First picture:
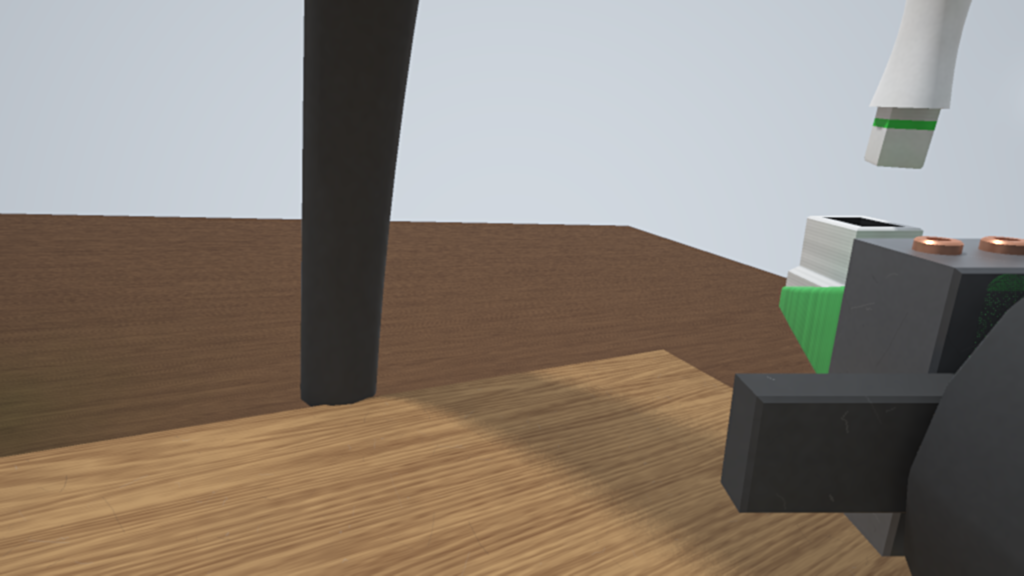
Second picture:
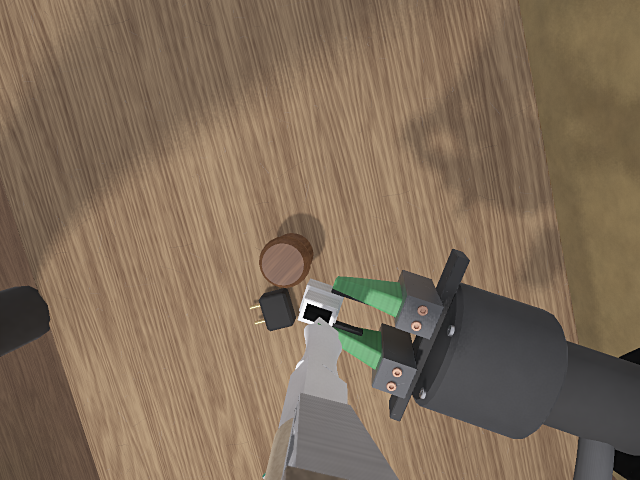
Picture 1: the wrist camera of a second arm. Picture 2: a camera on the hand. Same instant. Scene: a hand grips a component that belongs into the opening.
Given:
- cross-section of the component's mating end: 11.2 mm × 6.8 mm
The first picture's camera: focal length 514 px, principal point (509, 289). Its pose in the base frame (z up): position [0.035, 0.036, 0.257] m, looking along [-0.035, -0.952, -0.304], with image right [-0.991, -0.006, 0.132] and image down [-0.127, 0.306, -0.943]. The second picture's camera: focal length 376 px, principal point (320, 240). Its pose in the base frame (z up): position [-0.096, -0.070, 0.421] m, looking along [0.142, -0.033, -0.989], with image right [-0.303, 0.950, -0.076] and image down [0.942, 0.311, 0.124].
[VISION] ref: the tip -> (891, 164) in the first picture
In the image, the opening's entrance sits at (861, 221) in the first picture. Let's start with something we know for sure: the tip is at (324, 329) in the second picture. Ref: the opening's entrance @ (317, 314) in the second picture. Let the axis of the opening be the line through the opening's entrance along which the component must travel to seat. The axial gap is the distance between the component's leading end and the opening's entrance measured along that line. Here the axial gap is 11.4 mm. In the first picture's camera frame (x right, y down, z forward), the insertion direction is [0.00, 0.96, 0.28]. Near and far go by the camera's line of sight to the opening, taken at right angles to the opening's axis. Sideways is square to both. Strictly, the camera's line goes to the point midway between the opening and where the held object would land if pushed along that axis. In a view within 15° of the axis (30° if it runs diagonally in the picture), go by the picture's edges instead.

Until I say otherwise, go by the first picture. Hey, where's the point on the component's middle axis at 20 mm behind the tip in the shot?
(925, 46)

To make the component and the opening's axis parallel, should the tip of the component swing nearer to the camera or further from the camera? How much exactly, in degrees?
nearer, 3 degrees

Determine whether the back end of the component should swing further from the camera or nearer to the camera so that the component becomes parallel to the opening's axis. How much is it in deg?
further, 3 degrees

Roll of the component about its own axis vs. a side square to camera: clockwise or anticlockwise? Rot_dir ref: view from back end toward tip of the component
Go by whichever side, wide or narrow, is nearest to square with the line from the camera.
anticlockwise

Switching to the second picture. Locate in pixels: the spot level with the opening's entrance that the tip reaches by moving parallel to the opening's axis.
(327, 318)

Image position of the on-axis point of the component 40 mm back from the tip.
(318, 382)

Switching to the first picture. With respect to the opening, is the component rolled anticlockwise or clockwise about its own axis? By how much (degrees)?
clockwise, 23 degrees

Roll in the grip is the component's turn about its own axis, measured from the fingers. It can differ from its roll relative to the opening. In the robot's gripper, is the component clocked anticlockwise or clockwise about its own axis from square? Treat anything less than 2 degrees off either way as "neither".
clockwise

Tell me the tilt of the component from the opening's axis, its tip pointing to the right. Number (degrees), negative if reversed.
-4

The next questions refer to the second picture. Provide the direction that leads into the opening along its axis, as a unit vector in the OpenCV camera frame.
[0.14, -0.24, 0.96]

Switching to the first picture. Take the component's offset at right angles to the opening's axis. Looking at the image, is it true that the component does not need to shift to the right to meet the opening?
Yes

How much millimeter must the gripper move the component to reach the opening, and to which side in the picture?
3 mm to the left

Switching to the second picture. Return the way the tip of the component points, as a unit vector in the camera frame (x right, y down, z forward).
[0.06, -0.23, 0.97]

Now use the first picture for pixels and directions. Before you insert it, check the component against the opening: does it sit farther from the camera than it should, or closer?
Closer

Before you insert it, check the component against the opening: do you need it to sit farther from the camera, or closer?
Farther

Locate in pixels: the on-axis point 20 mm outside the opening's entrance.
(881, 117)

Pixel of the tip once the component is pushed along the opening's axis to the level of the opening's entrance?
(878, 225)

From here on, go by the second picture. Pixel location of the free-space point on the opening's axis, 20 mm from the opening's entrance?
(310, 335)

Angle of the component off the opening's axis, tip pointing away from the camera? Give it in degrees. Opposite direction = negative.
2

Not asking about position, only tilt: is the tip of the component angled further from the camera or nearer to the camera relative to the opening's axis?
further
